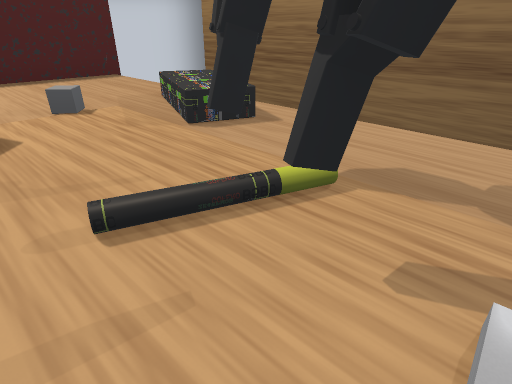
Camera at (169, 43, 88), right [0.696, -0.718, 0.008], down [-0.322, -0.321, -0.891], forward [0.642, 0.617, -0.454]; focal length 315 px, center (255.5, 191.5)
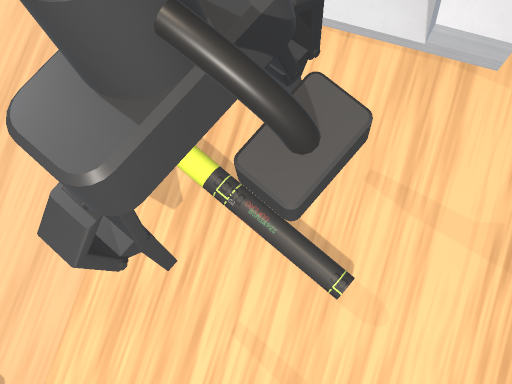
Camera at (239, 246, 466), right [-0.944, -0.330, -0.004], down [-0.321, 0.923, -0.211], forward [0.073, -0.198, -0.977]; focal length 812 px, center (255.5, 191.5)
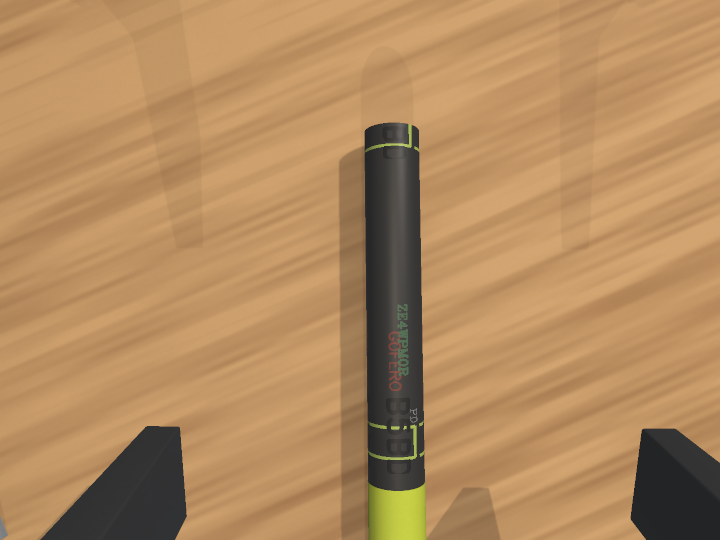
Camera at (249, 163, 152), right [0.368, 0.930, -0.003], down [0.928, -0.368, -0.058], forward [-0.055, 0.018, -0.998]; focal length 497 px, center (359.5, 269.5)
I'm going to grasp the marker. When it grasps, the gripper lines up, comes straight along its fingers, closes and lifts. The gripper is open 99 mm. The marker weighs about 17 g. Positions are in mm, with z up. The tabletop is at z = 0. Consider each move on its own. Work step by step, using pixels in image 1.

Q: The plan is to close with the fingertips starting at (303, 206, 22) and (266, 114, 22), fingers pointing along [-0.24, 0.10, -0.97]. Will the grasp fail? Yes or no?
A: Open fingertips: (220, 139) and (292, 203)
Their height above the table: 22 mm
Way in: clear.
Between the pads: nothing. They close 3 mm short of it.
Answer: Yes

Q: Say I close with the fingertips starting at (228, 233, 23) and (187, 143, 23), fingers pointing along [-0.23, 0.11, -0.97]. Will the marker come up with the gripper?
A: Open fingertips: (92, 154) and (70, 253)
Their height above the table: 23 mm
Way in: clear.
Between the pads: nothing. They close 5 mm short of it.
Answer: No.

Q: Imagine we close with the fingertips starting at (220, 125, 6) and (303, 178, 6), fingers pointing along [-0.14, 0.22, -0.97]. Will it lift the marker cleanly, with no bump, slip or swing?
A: Open fingertips: (192, 273) and (249, 172)
Their height above the table: 6 mm
Way in: clear.
The fingers overlap it by 14 mm from their tips.
Width at the pads: 30 mm
Once gripped, the pads press on it head-on.
Weight: about 17 g
Center of mass: (229, 191)
The pads can hold that.
Answer: Yes
